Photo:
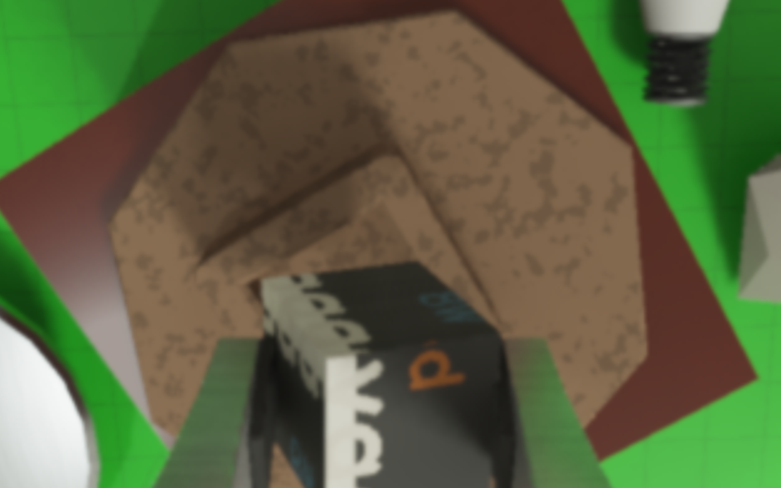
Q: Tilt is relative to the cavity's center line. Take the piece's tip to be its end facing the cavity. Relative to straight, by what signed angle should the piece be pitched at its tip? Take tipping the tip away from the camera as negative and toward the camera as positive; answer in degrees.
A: -4°
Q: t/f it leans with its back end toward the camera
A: false
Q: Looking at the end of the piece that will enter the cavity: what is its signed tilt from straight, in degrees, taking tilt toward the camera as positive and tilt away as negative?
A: 4°
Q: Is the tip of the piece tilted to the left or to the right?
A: The tip is tilted to the left.
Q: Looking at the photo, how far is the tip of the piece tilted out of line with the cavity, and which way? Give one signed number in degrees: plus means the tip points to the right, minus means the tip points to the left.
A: -22°
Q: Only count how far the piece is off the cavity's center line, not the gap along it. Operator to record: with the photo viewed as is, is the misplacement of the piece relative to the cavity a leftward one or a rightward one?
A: Leftward
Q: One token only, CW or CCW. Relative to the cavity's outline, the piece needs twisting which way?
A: CCW
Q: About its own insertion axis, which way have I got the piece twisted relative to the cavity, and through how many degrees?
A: Clockwise, through 31 degrees.
